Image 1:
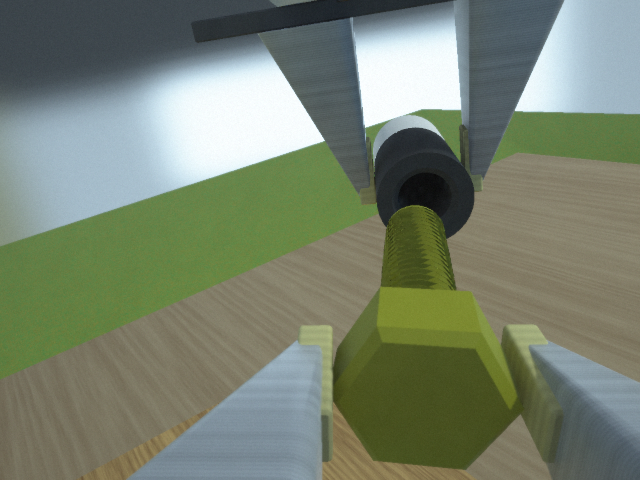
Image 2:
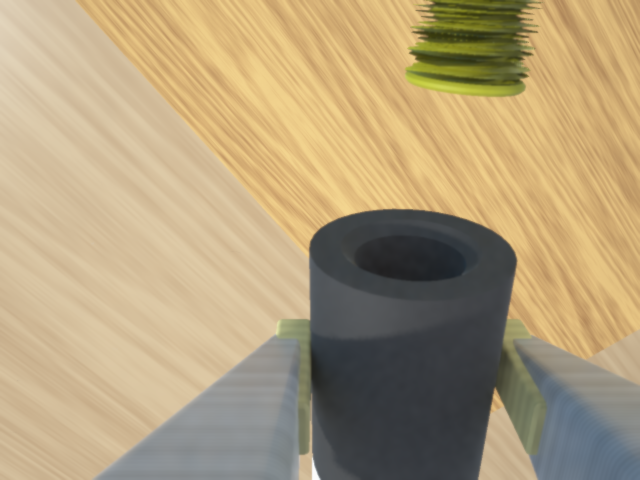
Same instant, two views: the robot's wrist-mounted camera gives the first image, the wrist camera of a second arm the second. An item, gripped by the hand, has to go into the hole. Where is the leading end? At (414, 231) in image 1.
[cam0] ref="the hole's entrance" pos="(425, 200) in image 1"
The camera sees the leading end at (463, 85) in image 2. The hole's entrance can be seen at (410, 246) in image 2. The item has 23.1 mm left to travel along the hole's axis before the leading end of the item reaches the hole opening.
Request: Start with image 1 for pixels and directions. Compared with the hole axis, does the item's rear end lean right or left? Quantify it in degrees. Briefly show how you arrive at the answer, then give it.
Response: Leading end at (414, 231)
50 mm back along its center line: (419, 329)
If it were straight, that would be at (439, 331)
The difference has a component of 18.4 px left
At about 5.51 px/mm, that's 18.4 / 5.51 = 3.3 mm
Its rear end leans asin(3.3 / 50) = 4° that way, so its leading end points right
So: left, 4°

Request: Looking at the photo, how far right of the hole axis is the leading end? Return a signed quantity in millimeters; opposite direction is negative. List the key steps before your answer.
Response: Leading end at (414, 231), hole at (425, 200)
Gap along the axis ≈ 23.1 mm
Pushed straight in, it lands at (407, 204)
Its miss has a component of 18.0 px left
Scale that way ≈ 3.26 px/mm
Offset = 18.0 / 3.26 = 5.5 mm
So: -5.5
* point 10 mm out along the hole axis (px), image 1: (429, 210)
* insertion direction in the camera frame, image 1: [0.08, -0.38, 0.92]
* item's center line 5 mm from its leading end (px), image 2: (470, 45)
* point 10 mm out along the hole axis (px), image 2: (415, 182)
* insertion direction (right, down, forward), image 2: [0.01, 0.90, 0.43]
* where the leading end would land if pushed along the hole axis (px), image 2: (445, 244)

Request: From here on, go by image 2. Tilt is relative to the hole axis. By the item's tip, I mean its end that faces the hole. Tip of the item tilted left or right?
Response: Left

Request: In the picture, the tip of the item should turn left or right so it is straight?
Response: right
